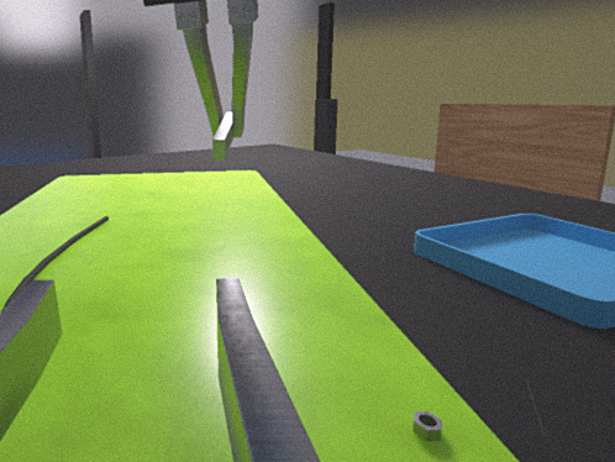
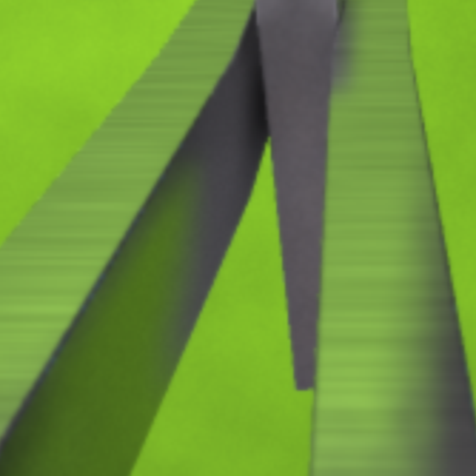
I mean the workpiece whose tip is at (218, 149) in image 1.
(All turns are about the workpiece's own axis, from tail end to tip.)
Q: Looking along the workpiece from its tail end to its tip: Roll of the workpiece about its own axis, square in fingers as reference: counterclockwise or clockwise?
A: Counterclockwise
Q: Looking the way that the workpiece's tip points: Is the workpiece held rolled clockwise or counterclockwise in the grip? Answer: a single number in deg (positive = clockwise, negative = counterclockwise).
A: -6
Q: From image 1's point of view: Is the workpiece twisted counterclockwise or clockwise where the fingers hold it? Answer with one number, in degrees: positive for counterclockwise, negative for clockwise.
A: -6
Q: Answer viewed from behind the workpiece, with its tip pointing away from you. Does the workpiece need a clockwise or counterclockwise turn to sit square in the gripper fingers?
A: Clockwise
